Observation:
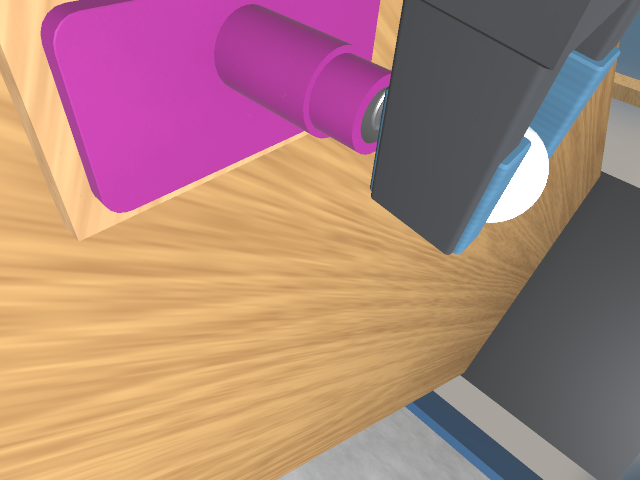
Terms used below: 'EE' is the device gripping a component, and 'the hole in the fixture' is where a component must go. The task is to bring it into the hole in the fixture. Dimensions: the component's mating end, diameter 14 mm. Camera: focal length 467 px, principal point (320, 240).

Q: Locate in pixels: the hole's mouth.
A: (380, 115)
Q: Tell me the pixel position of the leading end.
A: (388, 103)
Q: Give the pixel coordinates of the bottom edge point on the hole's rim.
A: (366, 143)
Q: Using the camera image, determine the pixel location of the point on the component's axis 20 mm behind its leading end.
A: (456, 147)
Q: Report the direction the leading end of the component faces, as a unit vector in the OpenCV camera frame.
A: [-0.72, -0.61, 0.34]
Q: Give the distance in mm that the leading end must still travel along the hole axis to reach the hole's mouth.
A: 3.1 mm
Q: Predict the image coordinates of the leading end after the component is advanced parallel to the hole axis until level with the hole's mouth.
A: (378, 98)
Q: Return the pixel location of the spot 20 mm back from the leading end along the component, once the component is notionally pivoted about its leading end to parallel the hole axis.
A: (459, 137)
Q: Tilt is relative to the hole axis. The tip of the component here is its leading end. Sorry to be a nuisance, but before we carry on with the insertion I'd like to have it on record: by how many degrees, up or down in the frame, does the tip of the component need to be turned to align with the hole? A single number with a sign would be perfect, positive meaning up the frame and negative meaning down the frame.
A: -7°
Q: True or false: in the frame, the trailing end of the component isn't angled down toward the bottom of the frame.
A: False
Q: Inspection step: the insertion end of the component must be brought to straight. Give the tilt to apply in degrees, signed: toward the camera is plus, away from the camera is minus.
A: -6°
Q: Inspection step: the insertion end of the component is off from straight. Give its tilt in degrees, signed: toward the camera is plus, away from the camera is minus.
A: 6°
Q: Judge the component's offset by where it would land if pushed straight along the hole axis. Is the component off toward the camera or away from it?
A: toward
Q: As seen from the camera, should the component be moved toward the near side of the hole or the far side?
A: far
